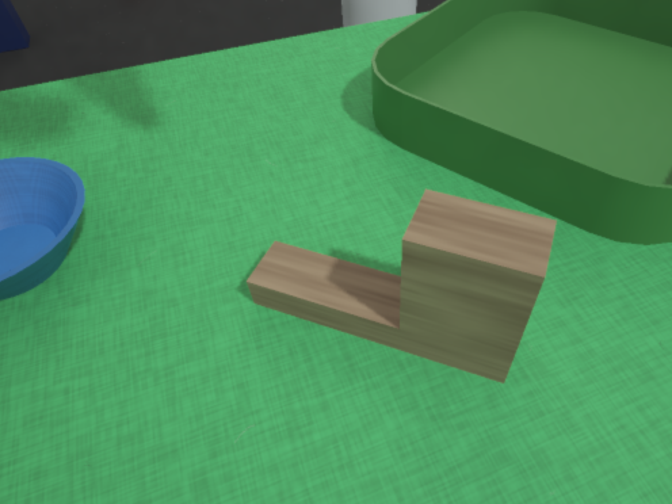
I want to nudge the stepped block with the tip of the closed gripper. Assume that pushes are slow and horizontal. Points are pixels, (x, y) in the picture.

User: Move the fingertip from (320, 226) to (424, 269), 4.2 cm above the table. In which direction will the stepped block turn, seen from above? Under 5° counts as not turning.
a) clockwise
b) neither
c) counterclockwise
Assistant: b
